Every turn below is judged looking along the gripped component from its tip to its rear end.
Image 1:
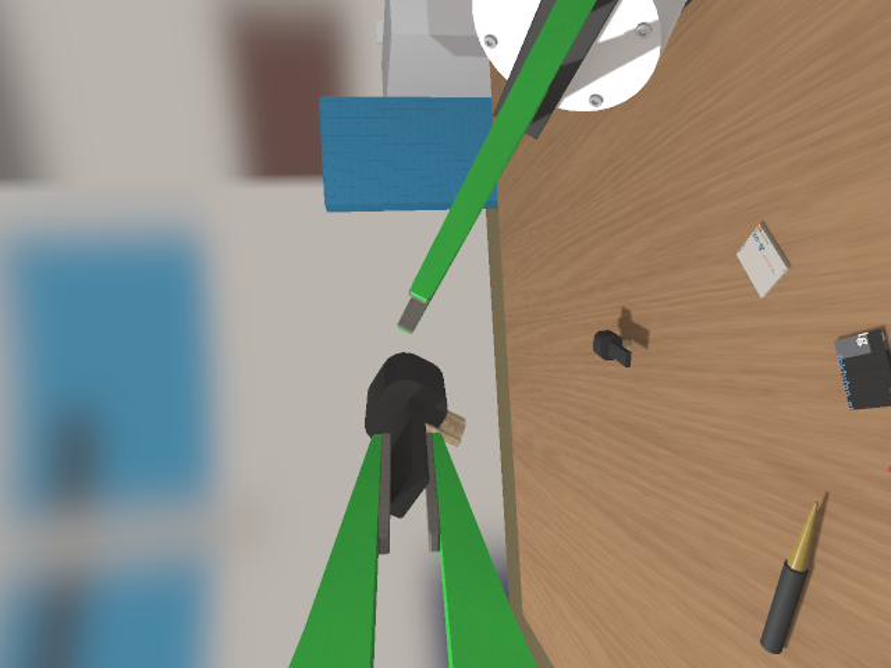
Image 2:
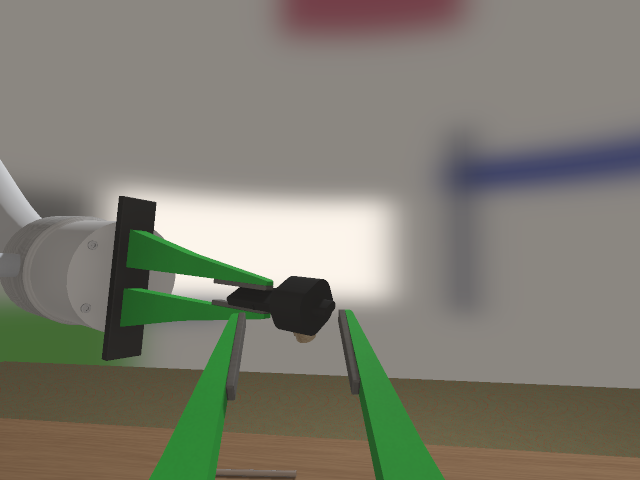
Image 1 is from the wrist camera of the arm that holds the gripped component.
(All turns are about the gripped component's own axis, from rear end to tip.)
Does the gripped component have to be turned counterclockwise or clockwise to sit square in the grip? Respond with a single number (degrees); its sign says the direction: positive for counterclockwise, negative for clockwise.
-31
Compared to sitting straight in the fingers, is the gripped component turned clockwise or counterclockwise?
counterclockwise
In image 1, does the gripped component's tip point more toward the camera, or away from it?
away
